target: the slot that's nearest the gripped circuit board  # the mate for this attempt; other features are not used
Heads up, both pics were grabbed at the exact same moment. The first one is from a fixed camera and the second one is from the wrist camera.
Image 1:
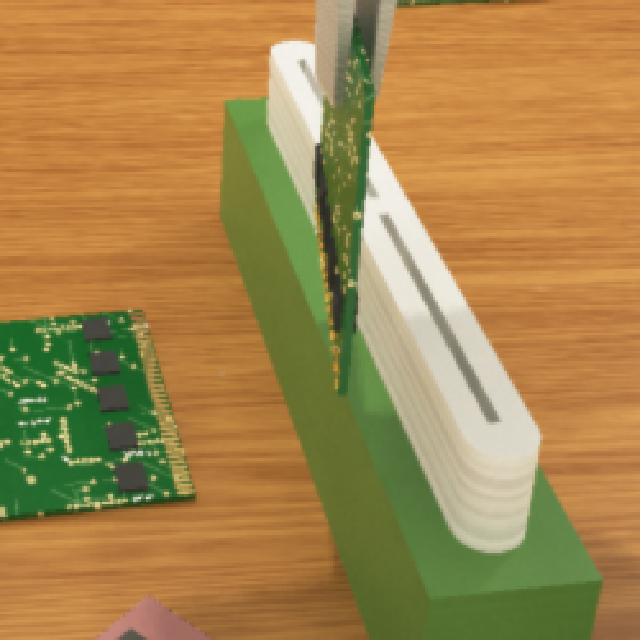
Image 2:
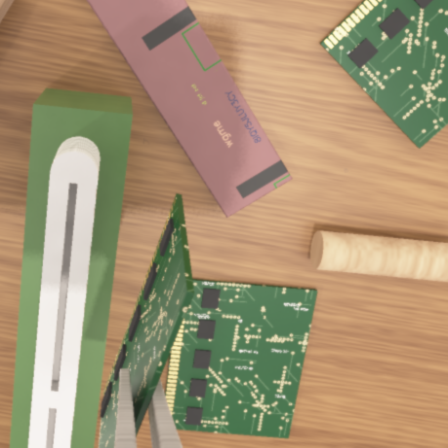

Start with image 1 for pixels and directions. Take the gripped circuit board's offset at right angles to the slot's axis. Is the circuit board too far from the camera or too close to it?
Too close to the camera, by 12.3 mm.
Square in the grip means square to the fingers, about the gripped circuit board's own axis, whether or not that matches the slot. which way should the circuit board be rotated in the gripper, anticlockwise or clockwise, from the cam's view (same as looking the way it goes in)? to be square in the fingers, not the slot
anticlockwise
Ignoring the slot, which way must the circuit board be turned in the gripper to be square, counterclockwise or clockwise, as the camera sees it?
It must be turned counterclockwise in the gripper.
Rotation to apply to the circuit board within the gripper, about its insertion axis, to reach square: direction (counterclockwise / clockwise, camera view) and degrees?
counterclockwise, 16°
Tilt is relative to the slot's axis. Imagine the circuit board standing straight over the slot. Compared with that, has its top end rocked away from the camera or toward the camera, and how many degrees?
Away from the camera, 5 degrees.
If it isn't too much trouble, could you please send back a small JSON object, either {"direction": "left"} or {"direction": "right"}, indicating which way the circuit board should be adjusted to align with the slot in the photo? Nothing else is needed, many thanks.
{"direction": "right"}
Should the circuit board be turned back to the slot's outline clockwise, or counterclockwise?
counterclockwise
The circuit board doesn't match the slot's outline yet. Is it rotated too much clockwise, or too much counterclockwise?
It's rotated too much clockwise.
